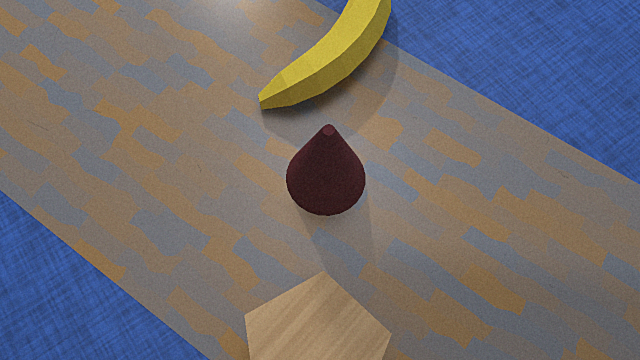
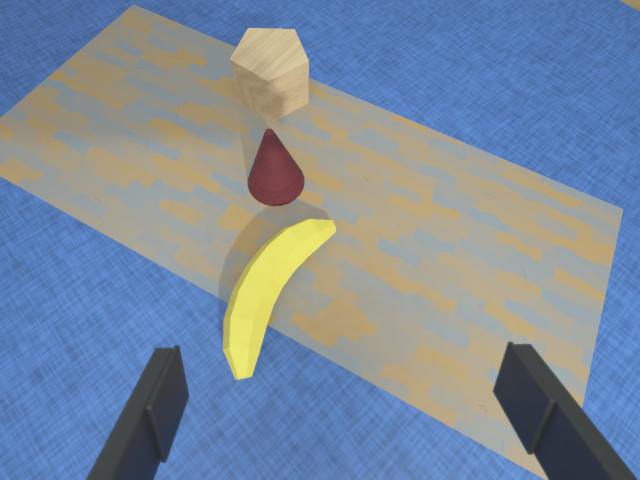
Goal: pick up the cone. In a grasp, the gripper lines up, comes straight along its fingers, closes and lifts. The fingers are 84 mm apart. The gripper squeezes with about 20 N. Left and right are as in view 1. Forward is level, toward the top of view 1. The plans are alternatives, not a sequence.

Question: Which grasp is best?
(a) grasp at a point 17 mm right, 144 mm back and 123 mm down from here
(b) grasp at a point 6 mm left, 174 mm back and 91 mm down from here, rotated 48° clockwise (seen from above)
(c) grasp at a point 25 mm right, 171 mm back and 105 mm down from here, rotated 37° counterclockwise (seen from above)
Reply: (c)

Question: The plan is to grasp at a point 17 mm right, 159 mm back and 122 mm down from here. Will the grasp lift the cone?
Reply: Yes

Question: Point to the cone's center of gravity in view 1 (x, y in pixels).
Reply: (326, 166)

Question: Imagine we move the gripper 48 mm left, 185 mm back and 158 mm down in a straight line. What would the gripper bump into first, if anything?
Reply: The cone

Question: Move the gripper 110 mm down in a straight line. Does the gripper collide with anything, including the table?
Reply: No.
